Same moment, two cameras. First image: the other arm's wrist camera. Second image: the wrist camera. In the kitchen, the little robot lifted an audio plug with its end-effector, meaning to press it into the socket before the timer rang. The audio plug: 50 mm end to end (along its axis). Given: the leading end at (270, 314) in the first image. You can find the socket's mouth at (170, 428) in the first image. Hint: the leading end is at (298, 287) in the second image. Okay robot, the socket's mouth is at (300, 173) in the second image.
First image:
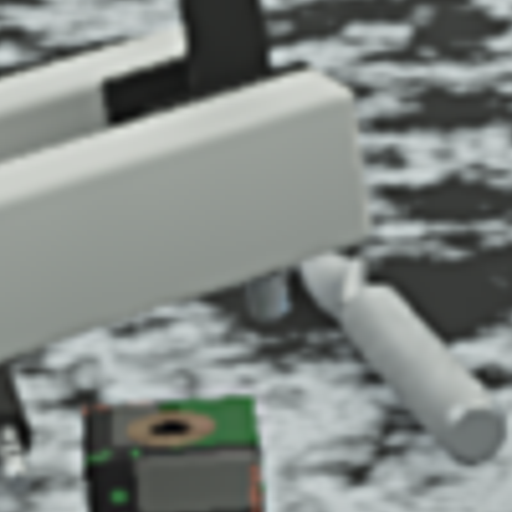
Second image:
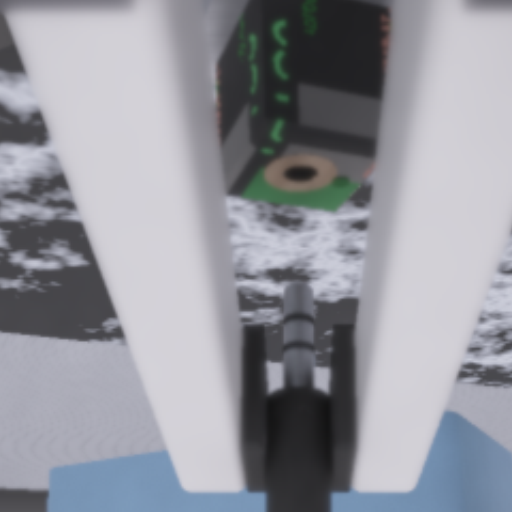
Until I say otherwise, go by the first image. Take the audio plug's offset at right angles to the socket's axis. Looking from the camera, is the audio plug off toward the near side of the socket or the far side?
Far side
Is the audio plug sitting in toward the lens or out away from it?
out
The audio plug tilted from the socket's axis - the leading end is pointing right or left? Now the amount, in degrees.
right, 5°
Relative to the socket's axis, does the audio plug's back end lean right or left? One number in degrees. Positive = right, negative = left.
-5
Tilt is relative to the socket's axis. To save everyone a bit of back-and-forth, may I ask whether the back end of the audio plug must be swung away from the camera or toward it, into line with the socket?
Away
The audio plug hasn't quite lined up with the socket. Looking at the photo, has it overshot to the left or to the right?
It has overshot to the right.
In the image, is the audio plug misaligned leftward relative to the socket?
No
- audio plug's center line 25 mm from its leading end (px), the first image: (226, 45)
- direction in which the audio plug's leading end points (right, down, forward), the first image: [0.15, 0.83, 0.54]
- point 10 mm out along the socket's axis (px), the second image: (303, 259)
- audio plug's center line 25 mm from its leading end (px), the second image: (298, 493)
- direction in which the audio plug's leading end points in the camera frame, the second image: [0.00, -0.94, 0.34]
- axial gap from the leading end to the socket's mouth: 8.9 mm
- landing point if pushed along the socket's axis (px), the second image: (296, 216)
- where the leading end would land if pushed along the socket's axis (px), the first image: (275, 407)
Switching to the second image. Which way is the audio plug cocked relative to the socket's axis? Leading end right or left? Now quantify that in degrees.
right, 2°
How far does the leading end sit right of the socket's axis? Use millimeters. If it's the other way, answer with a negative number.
-0.7
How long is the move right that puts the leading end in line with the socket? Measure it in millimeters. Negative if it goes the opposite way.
0.7
